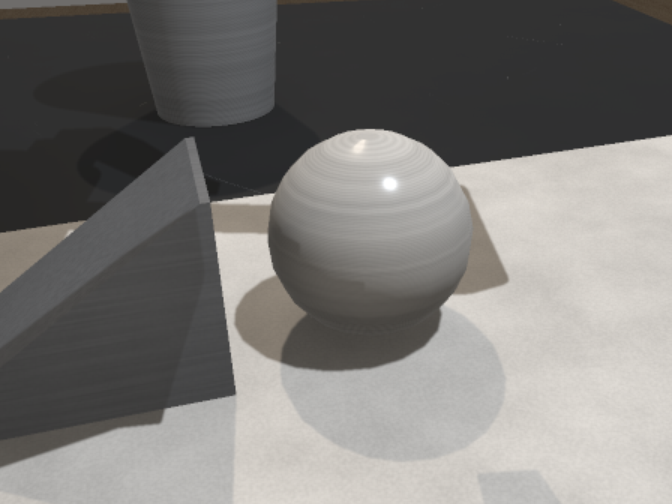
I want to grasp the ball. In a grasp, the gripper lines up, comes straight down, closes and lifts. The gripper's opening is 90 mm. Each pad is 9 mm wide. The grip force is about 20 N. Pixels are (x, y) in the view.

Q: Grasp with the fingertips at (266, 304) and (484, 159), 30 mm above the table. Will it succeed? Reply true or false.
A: true
